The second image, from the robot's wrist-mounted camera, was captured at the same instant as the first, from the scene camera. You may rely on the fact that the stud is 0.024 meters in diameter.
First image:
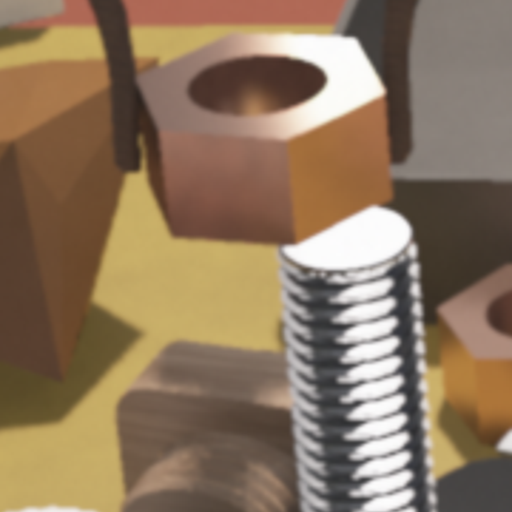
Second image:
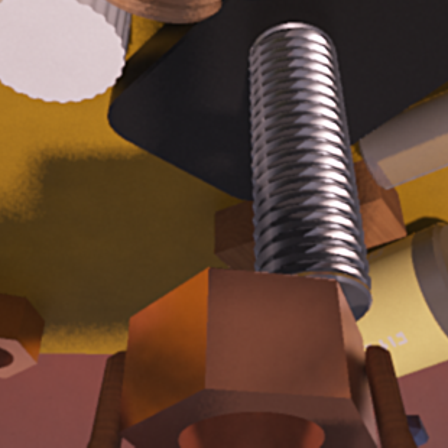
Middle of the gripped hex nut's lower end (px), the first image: (268, 191)
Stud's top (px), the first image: (345, 236)
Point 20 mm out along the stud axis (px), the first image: (335, 131)
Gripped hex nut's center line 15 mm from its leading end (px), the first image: (261, 113)
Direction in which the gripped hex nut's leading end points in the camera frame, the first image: [0.08, 0.88, 0.46]
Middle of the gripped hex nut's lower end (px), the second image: (249, 326)
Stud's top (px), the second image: (315, 307)
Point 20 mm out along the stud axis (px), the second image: (324, 409)
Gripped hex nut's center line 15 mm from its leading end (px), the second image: (251, 407)
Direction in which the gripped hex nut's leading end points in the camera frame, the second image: [-0.03, -0.71, 0.70]
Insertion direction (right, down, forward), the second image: [-0.03, -0.71, 0.70]
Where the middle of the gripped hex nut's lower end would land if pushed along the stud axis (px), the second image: (249, 295)
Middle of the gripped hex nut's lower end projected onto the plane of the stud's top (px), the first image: (271, 224)
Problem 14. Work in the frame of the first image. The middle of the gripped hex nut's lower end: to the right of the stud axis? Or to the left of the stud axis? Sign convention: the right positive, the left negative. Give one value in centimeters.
-1.23
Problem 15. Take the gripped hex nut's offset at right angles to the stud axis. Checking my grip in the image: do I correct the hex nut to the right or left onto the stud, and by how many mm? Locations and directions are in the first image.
Right, 12.3 mm
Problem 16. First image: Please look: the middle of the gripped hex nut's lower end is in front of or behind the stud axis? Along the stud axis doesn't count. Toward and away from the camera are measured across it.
Behind
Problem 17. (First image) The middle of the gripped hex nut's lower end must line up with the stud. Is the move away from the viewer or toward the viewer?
Toward
